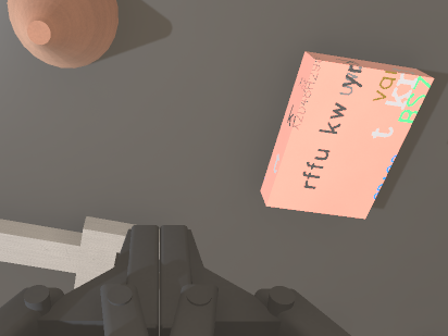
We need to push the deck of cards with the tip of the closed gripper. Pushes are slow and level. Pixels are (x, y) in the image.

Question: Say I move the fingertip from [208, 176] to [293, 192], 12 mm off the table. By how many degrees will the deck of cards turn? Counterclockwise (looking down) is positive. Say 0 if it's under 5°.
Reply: 24

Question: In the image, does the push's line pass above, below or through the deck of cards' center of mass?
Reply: Below it

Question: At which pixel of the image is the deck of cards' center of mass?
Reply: [337, 141]

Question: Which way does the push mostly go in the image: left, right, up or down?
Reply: right
